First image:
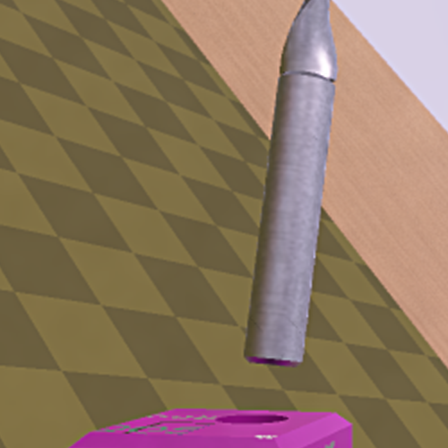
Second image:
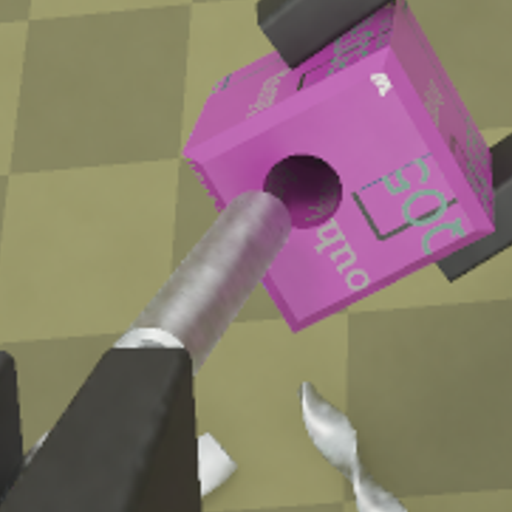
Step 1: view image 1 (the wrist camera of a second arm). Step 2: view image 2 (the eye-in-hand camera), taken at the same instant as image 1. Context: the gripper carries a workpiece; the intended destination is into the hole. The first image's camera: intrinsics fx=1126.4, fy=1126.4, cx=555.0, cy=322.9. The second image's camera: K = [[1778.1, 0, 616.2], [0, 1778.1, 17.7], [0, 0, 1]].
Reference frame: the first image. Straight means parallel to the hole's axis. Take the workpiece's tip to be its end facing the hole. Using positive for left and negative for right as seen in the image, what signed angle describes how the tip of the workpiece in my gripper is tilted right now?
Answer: 6.7°

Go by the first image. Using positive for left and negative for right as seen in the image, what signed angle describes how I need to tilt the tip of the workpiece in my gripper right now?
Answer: -6.7°

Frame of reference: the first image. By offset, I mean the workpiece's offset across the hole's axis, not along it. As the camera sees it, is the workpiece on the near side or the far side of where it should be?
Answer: the far side

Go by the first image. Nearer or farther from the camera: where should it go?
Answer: nearer

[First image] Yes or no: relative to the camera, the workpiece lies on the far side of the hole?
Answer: Yes

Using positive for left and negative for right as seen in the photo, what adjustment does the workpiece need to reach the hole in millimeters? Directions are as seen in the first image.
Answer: +2 mm

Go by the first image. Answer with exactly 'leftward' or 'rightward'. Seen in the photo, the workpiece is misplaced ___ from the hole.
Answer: rightward

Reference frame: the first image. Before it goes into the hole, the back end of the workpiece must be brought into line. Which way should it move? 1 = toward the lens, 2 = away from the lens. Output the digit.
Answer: 1

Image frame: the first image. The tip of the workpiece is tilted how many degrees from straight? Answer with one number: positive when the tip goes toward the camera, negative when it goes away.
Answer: +5.5°
